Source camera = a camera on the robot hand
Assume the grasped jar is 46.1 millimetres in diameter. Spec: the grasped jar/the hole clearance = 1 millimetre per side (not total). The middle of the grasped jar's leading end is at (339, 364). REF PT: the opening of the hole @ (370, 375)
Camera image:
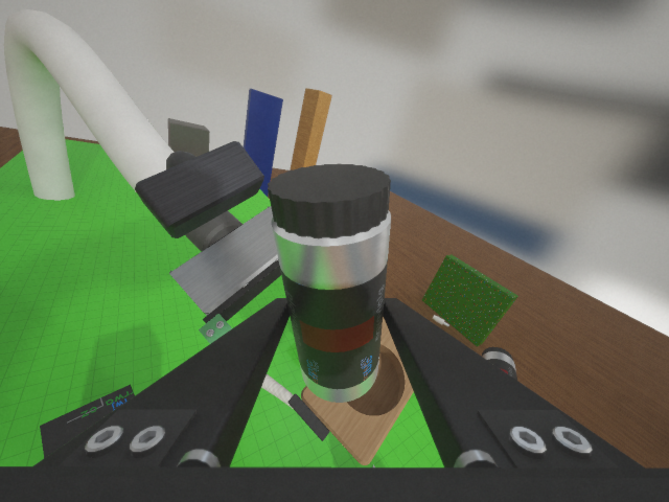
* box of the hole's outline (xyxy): [337, 341, 404, 415]
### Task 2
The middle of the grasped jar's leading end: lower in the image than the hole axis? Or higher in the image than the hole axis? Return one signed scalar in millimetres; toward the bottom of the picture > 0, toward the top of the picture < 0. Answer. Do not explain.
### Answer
0.3
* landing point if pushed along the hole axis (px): (339, 376)
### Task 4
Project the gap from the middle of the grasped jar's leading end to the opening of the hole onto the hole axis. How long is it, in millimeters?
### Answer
Hard to tell from nearly end-on: probably 22 to 43 mm. A look from the side would settle it.
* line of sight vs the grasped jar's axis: 33 degrees
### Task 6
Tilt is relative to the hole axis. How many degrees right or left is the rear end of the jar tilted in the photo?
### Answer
2° left.
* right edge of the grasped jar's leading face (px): (374, 363)
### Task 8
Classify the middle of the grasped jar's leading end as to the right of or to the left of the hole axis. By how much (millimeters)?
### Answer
22.6 mm left
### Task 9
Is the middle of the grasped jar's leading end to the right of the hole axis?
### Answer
no
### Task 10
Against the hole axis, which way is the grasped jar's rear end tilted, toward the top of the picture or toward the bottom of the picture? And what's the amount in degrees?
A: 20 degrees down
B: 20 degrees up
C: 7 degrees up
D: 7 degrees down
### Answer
B
